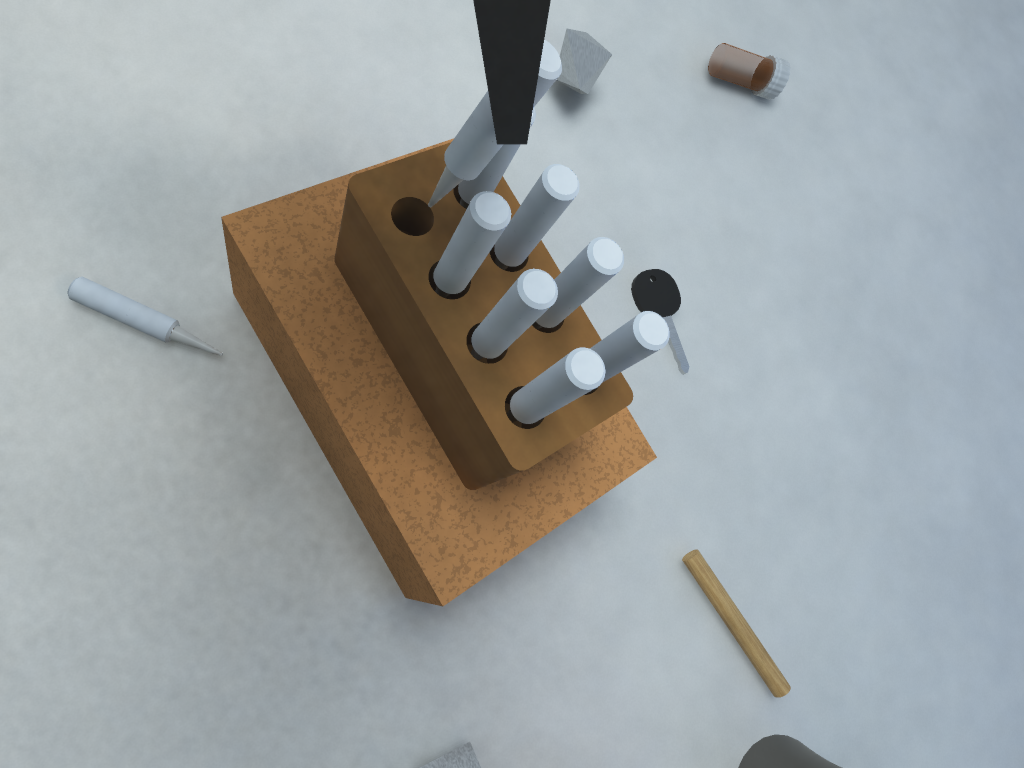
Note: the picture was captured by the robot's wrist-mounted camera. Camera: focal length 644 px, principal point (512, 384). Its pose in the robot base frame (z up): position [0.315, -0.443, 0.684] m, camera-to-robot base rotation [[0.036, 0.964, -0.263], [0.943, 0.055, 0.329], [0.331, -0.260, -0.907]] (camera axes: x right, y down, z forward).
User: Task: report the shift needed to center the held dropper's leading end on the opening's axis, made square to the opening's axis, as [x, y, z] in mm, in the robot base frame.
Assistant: [0.1, -3.5, 0.0]
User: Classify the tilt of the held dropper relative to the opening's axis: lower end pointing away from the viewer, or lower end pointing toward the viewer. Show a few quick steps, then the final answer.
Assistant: Lower end at (430, 205)
50 mm back along its center line: (519, 87)
If it were straight, that would be at (481, 83)
The difference has a component of 17.6 px away from the viewer
At about 3.65 px/mm, that's 17.6 / 3.65 = 4.8 mm
Its top leans asin(4.8 / 50) = 6° that way, so its lower end points toward the viewer
Answer: Toward
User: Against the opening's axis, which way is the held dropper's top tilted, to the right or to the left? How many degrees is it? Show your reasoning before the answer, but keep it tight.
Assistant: Lower end at (430, 205)
50 mm back along its center line: (519, 87)
If it were straight, that would be at (481, 83)
The difference has a component of 37.2 px to the right
At about 4.77 px/mm, that's 37.2 / 4.77 = 7.8 mm
Its top leans asin(7.8 / 50) = 9° that way, so its lower end points to the left
Answer: Right, 9 degrees
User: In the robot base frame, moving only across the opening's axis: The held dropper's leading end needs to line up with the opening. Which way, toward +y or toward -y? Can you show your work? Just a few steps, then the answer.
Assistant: Move to the right ≈ -3.3 mm, along [0.33, 0.95, 0.00]
Move away from the viewer ≈ -1.2 mm, along [-0.95, 0.33, 0.00]
y: -3.3 × 0.95 + -1.2 × 0.33 = -3.5 mm
Answer: -y
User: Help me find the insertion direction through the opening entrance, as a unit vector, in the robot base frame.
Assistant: [0.00, 0.00, -1.00]
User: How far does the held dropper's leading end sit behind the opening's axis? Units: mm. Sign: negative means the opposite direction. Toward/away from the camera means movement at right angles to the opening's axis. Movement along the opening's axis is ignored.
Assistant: +1.2
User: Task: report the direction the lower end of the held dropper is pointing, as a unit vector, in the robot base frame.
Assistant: [0.04, -0.18, -0.98]
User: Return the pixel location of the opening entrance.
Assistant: (412, 216)
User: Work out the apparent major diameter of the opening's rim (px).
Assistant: 44 px
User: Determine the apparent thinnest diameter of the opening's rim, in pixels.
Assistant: 37 px
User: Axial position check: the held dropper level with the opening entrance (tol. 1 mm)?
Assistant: No
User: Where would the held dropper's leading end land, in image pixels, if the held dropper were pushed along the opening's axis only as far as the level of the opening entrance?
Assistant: (424, 217)
